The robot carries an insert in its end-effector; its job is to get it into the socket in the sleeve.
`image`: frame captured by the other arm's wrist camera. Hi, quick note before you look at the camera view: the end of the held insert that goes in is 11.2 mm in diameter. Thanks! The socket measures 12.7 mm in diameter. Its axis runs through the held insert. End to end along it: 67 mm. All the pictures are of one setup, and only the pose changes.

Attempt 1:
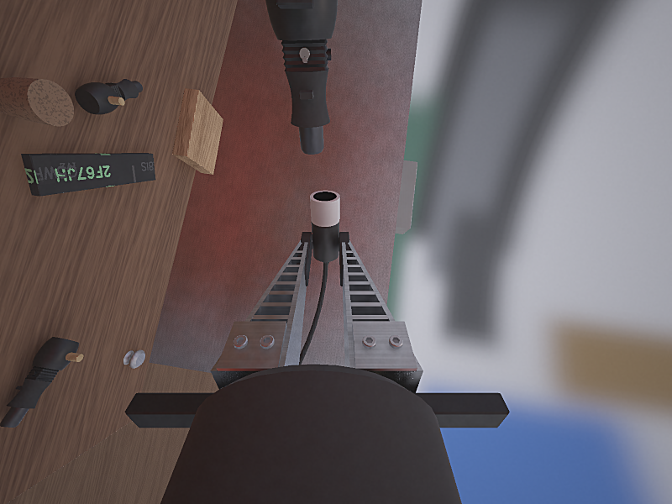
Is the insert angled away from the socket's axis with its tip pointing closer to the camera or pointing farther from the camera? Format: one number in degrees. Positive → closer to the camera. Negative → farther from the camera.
-7

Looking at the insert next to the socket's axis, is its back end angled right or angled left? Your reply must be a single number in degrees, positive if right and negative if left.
-1

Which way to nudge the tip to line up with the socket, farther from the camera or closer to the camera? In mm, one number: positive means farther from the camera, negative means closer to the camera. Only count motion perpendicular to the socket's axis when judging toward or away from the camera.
1

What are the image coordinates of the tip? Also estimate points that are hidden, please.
(312, 150)

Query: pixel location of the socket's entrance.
(324, 196)

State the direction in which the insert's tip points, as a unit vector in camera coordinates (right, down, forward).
[0.02, 0.76, 0.65]

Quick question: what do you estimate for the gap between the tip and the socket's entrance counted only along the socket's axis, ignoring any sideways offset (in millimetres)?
24 mm

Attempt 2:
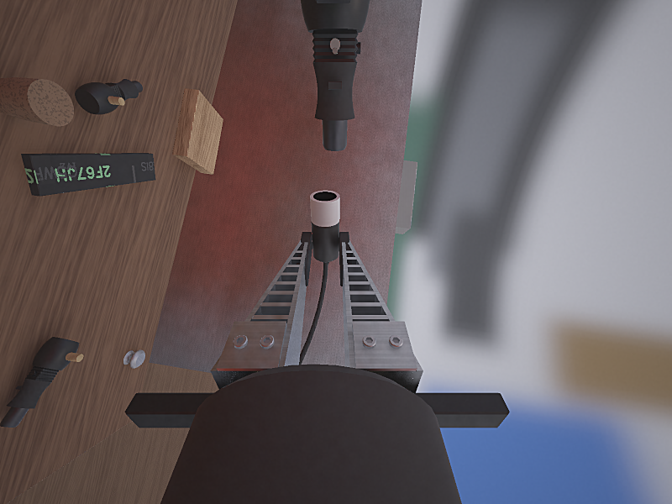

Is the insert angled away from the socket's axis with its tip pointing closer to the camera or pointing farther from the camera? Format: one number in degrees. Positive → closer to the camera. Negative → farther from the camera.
0

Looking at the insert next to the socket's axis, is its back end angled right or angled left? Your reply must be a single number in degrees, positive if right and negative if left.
0

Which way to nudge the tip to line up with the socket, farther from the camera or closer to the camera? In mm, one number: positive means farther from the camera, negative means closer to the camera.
5

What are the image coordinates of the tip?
(334, 148)

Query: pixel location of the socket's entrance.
(324, 196)

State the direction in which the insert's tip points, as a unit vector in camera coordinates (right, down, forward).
[0.00, 0.83, 0.56]

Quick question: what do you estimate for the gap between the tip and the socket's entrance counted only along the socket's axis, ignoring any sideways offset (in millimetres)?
26 mm

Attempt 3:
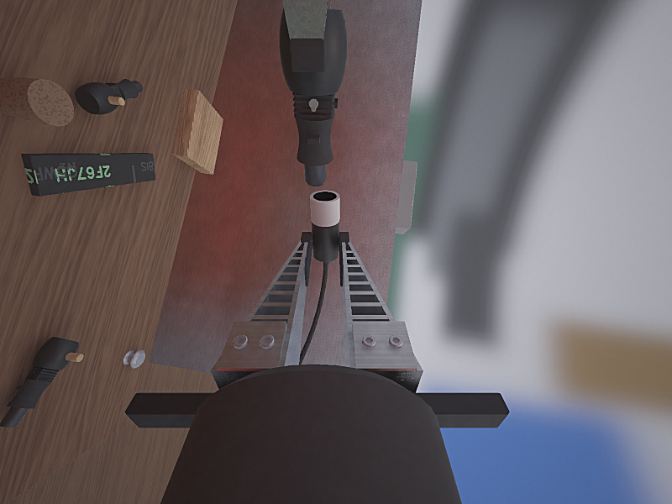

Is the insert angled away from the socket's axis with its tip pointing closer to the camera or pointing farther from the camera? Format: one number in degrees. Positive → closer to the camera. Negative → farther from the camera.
-10

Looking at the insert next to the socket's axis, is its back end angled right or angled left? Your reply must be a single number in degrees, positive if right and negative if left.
1

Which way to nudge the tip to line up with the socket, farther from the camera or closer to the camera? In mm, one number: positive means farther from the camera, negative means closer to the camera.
0

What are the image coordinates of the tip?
(315, 181)

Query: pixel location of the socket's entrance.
(324, 196)

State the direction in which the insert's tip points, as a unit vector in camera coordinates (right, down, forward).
[-0.03, 0.73, 0.69]

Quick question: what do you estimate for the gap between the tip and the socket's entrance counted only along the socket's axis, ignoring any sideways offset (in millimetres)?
8 mm

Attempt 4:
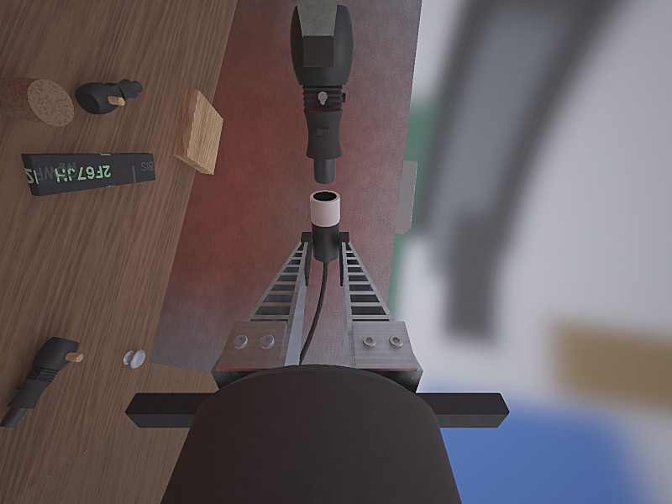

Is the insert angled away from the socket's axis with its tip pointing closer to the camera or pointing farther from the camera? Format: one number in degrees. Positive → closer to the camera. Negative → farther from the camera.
0

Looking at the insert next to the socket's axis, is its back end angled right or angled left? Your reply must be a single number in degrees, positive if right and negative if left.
0

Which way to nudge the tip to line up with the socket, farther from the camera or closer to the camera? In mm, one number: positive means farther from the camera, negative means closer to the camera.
0

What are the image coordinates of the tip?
(324, 180)

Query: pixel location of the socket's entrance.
(324, 196)

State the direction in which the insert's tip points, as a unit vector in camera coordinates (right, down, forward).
[0.00, 0.83, 0.56]

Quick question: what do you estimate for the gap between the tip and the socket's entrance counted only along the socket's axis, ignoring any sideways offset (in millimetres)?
9 mm

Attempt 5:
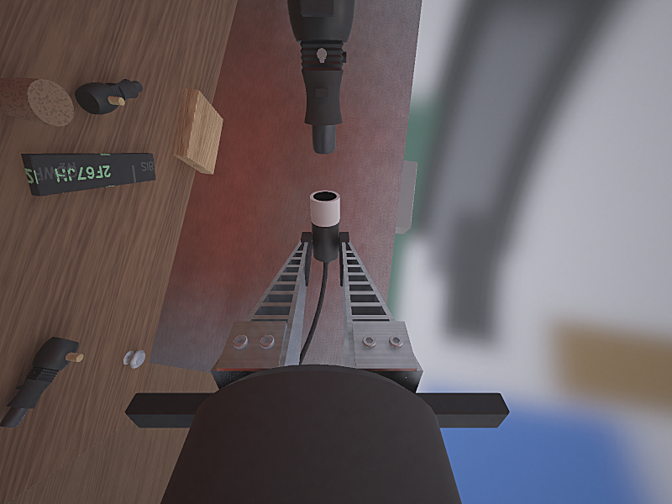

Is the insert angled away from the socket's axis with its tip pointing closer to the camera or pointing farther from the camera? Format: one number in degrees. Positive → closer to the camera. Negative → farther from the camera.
0

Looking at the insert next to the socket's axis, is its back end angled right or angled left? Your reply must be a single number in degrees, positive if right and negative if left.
0

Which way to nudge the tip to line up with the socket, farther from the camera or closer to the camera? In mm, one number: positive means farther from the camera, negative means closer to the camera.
-1

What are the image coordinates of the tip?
(324, 151)

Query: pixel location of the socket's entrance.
(324, 196)

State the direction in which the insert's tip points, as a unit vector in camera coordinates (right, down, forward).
[0.00, 0.83, 0.56]

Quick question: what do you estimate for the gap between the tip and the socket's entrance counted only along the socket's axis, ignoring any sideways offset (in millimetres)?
23 mm

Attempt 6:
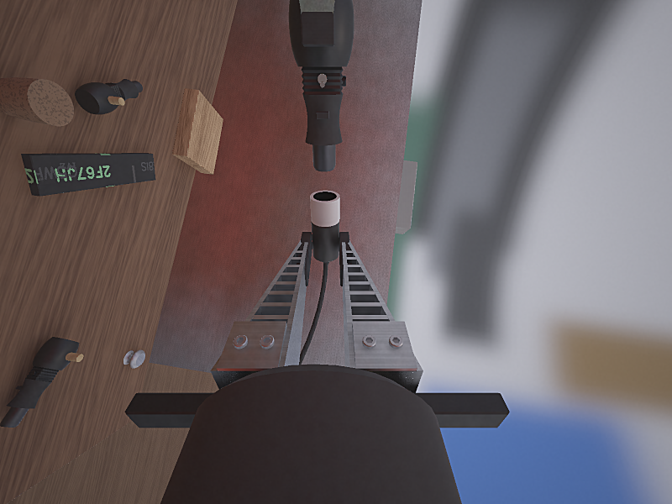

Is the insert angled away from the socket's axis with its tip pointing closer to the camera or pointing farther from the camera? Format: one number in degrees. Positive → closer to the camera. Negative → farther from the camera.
0

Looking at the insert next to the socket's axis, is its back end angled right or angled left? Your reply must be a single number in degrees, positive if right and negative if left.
0

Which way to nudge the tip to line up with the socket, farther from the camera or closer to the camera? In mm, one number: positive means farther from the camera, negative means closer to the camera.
0

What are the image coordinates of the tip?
(324, 168)

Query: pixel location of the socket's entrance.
(324, 196)

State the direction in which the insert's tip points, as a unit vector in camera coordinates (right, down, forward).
[0.00, 0.83, 0.55]

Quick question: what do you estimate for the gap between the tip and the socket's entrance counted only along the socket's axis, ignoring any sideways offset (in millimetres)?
15 mm
